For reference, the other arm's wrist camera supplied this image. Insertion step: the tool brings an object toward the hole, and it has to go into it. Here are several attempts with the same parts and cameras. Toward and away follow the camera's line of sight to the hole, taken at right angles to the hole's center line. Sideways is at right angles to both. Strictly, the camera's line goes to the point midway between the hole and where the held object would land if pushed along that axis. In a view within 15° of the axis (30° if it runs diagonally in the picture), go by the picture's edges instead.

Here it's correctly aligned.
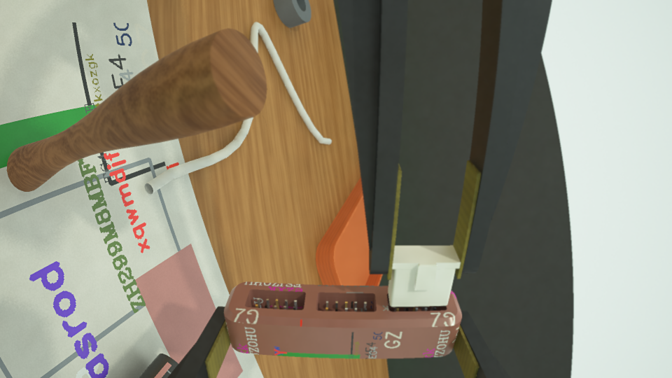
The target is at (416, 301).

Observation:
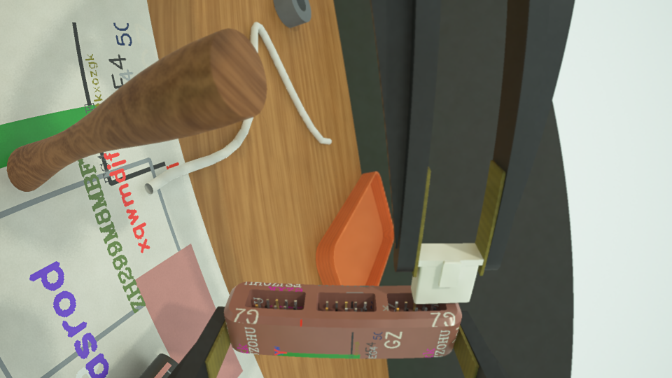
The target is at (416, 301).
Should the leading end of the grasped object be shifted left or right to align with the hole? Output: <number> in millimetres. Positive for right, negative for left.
-6.9
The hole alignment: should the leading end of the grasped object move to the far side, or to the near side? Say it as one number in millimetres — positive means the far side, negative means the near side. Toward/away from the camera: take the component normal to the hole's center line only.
-3.6
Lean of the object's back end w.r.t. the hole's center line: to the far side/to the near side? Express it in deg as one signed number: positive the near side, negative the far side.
0.0
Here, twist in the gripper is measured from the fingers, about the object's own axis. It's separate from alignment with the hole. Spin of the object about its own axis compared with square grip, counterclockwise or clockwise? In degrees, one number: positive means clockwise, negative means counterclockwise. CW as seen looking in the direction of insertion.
0.0
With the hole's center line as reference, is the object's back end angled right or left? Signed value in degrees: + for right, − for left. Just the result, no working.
0.0
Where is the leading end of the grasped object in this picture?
(439, 295)

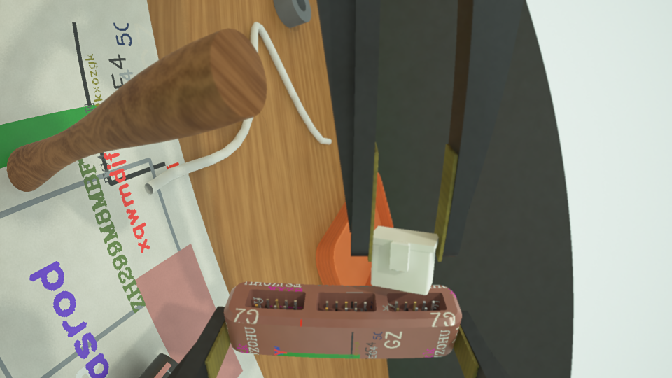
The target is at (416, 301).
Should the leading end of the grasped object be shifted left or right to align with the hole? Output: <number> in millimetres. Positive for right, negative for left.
5.5
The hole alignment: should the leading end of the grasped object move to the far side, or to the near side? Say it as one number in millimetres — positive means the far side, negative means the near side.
-2.1
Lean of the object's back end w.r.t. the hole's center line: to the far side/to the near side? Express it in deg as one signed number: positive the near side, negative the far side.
-6.8
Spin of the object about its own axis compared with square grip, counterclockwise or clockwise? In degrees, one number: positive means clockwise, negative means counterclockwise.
23.0
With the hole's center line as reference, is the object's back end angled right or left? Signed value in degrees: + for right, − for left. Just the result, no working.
-3.4
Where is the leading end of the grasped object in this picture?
(401, 284)

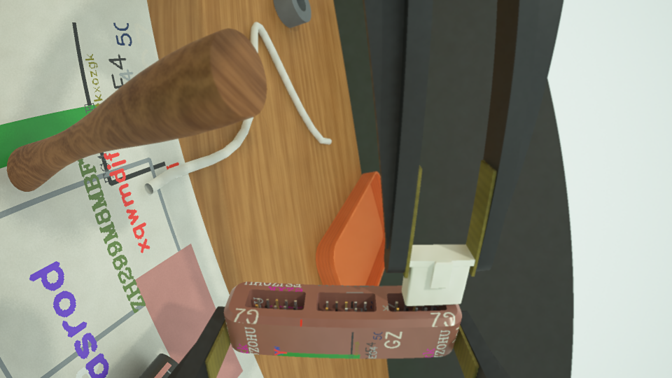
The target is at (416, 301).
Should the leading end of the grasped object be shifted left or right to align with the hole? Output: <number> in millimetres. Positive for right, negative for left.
-4.2
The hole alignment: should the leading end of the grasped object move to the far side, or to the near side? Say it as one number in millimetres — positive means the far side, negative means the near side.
-1.8
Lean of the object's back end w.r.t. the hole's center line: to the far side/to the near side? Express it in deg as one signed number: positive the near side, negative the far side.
-2.4
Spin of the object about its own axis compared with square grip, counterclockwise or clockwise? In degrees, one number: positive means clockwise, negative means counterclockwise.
0.0
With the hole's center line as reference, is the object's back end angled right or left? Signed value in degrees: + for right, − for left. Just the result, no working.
0.3
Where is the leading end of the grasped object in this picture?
(430, 297)

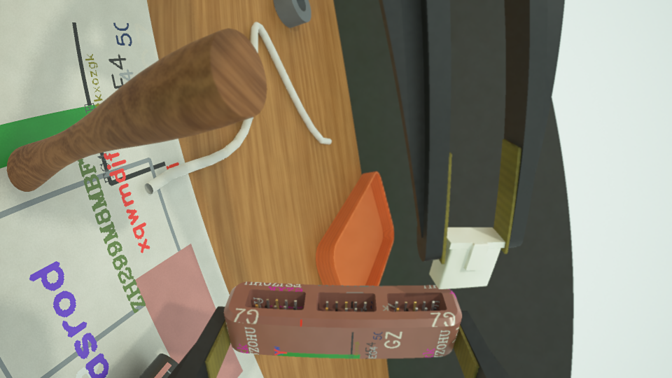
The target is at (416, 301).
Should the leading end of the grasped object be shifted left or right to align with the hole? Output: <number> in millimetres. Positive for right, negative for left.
-11.6
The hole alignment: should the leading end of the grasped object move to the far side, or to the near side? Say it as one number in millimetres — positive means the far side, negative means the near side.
-6.8
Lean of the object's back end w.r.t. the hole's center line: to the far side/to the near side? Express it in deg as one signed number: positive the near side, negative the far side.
-3.4
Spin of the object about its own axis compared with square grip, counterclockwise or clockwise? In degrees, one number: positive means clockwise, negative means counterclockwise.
-4.5
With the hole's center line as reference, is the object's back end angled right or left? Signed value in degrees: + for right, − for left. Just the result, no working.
5.5
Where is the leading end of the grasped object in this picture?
(458, 280)

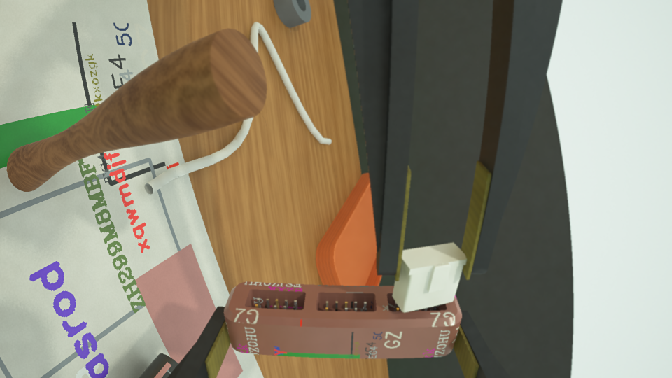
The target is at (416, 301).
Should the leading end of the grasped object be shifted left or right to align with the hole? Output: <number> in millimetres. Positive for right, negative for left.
-1.8
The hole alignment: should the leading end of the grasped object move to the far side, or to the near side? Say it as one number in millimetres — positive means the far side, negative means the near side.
0.5
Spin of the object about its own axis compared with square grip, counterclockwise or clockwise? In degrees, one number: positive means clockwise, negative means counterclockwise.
-17.7
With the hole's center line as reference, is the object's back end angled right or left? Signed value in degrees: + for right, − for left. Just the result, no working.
2.7
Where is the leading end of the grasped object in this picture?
(423, 299)

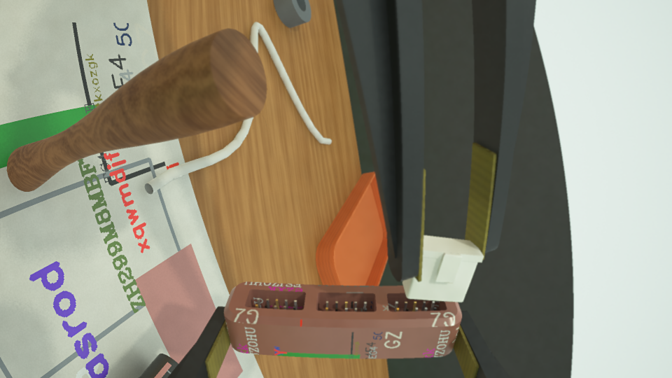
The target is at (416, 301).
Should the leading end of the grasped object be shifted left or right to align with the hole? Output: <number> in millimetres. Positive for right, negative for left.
-4.3
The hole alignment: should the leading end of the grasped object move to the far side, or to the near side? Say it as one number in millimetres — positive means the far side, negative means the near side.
1.4
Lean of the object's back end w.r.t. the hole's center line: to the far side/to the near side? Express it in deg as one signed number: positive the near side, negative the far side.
-5.7
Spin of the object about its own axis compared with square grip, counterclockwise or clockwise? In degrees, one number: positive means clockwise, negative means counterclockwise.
16.6
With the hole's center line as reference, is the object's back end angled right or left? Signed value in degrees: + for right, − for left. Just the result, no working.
6.8
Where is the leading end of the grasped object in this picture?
(432, 292)

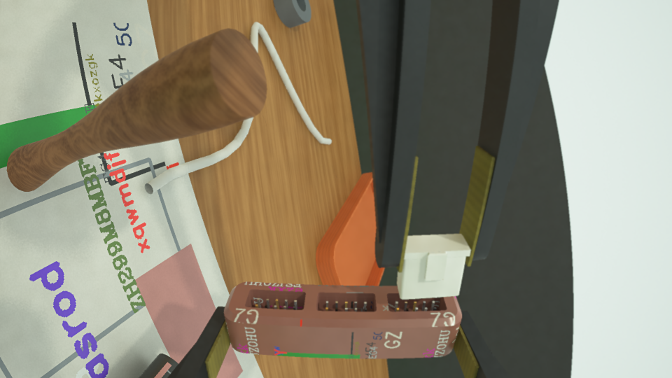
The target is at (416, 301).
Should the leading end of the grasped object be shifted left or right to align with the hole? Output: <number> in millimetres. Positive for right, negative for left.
-2.6
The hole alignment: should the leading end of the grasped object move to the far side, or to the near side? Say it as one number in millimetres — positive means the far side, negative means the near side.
0.6
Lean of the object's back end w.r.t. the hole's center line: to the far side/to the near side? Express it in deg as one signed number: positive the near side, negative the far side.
-0.1
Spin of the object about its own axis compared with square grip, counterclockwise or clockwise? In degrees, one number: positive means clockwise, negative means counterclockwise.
7.1
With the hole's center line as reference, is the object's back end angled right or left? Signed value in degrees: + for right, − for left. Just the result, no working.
-2.1
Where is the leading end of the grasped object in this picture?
(427, 289)
